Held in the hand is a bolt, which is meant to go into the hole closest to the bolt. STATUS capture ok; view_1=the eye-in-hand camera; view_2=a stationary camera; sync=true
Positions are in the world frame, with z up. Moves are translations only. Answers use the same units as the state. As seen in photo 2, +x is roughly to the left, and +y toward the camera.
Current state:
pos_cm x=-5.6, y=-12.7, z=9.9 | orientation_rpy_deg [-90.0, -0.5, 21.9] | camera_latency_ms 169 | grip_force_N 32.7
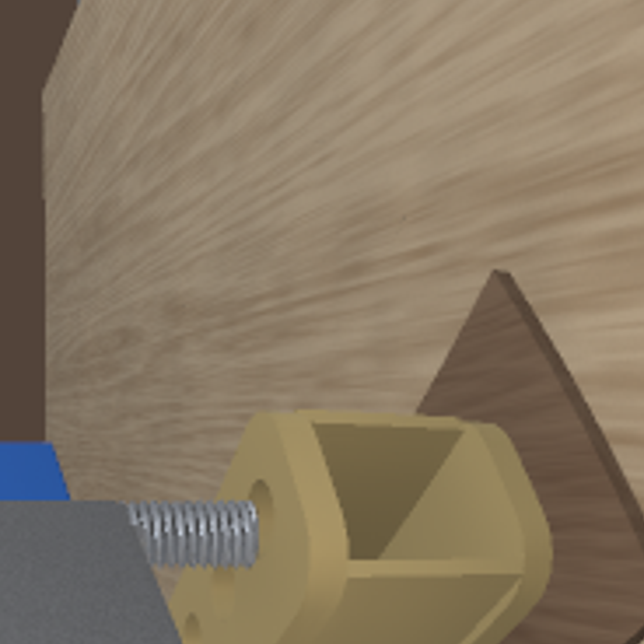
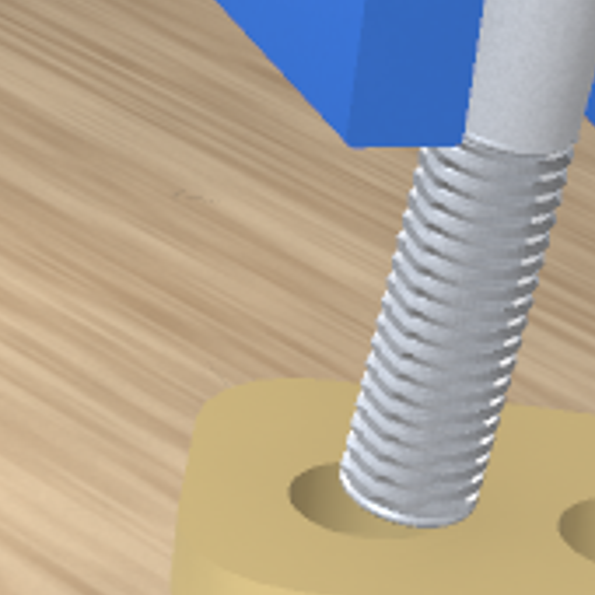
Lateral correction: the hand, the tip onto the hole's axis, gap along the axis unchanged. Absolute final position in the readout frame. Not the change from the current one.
x=-5.3, y=-12.6, z=9.9

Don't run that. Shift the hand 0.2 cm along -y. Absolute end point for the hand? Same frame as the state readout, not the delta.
x=-5.6, y=-12.9, z=9.9
